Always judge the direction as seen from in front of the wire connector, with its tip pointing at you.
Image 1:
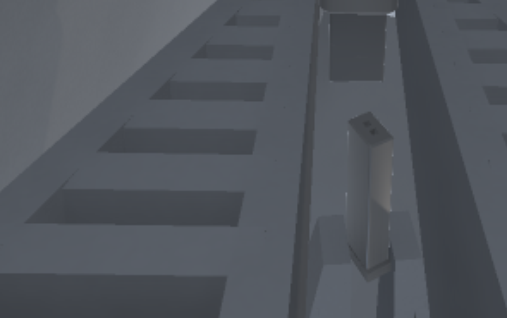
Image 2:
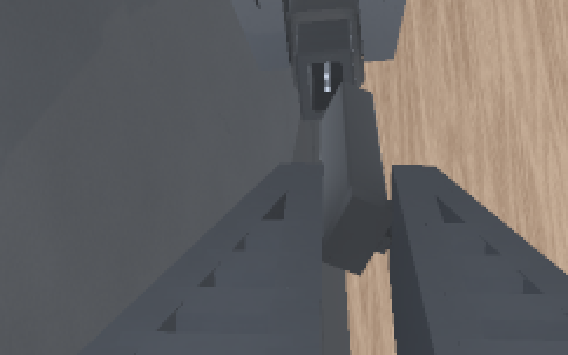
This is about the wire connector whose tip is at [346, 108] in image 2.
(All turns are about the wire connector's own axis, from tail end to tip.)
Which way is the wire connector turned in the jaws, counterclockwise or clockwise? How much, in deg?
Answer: 24 degrees counterclockwise
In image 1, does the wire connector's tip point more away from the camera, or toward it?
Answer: Toward
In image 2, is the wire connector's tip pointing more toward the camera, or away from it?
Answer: Away
